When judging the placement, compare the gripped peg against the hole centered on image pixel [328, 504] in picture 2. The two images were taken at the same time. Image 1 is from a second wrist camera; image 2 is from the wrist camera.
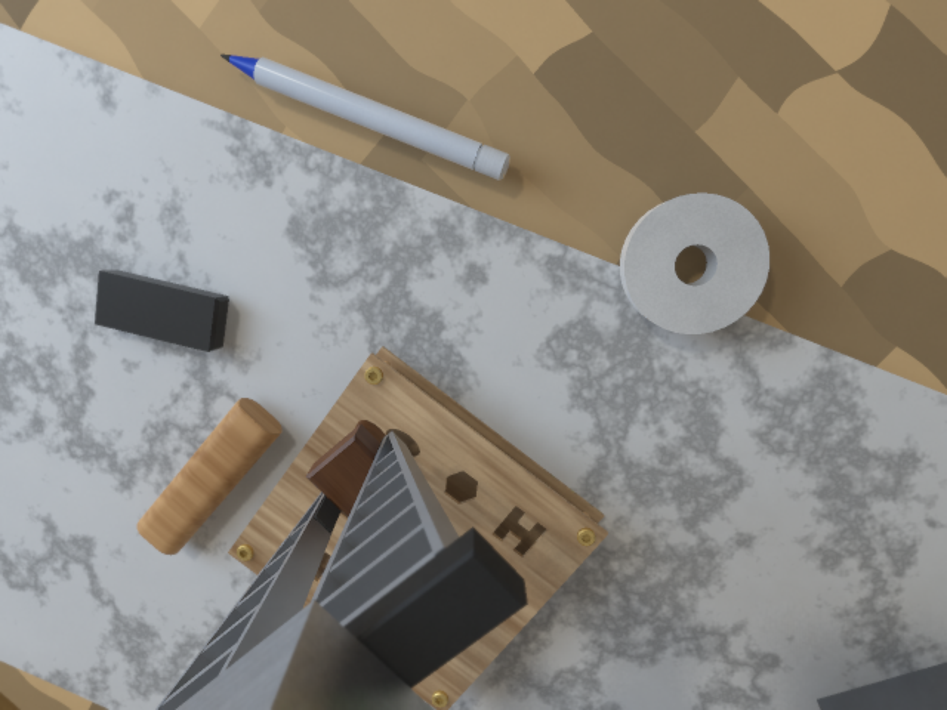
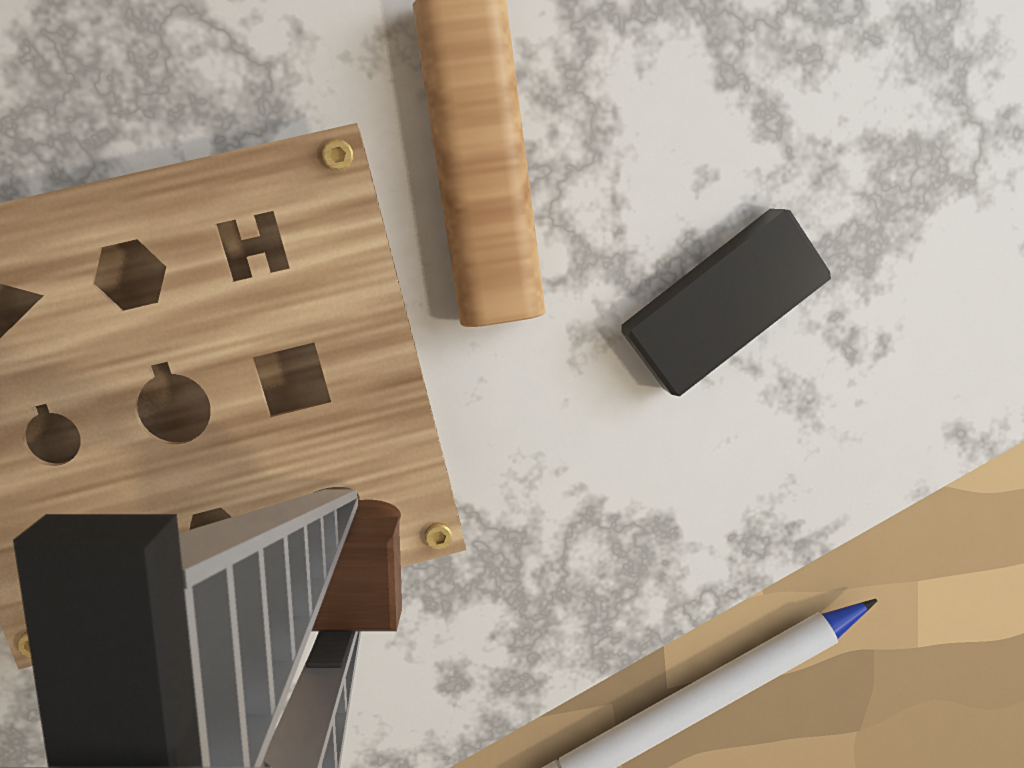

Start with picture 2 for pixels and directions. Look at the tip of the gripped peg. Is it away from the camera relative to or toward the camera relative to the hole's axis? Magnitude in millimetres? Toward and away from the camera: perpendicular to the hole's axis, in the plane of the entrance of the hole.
toward, 3 mm
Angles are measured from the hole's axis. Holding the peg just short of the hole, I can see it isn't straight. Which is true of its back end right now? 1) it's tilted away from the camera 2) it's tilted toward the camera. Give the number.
1
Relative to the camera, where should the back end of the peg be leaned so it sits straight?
Toward the camera
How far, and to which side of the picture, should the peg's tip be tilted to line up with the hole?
7.2° to the left
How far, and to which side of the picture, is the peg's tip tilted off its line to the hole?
7.2° to the right
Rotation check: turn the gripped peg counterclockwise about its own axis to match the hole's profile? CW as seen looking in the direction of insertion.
yes
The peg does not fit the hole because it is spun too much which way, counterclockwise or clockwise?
clockwise
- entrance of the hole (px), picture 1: [402, 443]
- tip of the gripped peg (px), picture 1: [373, 435]
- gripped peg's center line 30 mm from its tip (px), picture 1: [355, 476]
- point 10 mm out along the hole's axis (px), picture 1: [395, 453]
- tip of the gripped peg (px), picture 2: [369, 514]
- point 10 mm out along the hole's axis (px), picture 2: [325, 520]
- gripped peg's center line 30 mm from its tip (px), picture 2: [343, 579]
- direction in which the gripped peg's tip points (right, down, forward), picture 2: [0.00, -0.25, 0.97]
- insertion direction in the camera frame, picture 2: [-0.13, -0.21, 0.97]
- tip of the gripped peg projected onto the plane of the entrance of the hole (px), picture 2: [370, 497]
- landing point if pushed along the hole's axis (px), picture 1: [382, 425]
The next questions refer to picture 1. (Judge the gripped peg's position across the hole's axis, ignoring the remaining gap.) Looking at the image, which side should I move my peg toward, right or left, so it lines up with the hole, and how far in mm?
Right, 7 mm
